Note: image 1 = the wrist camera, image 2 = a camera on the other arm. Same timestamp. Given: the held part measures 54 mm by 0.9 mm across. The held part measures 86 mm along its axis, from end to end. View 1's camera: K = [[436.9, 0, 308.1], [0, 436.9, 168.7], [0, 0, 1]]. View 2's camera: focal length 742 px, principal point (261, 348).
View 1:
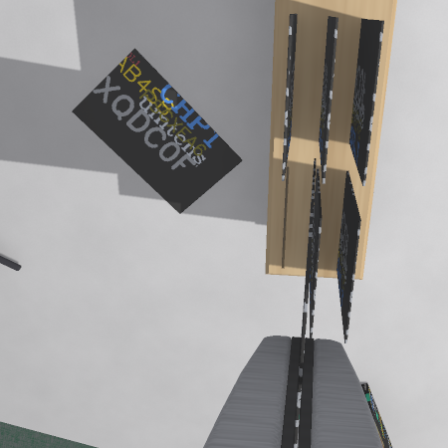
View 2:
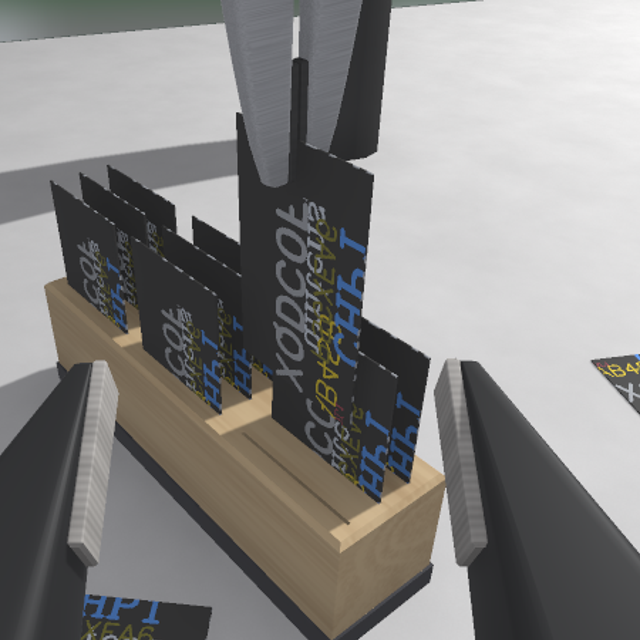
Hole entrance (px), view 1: (285, 219)
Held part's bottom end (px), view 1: (310, 218)
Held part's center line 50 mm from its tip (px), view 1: (305, 291)
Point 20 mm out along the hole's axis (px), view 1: (282, 240)
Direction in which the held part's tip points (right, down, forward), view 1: [0.03, -0.35, 0.93]
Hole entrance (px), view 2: (292, 475)
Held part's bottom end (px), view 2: (293, 386)
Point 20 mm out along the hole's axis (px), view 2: (293, 430)
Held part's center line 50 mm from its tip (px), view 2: (296, 257)
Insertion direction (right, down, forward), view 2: [0.00, 0.81, 0.58]
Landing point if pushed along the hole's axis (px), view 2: (291, 439)
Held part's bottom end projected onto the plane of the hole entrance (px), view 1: (310, 196)

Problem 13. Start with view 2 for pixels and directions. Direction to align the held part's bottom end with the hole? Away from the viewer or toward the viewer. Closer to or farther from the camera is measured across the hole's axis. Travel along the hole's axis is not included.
Toward

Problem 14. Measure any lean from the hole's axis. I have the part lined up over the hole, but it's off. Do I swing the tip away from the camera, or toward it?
Toward the camera.

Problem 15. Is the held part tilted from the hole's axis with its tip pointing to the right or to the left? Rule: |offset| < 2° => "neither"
neither

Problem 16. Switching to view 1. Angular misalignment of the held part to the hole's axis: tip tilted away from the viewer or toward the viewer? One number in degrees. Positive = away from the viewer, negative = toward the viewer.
-1
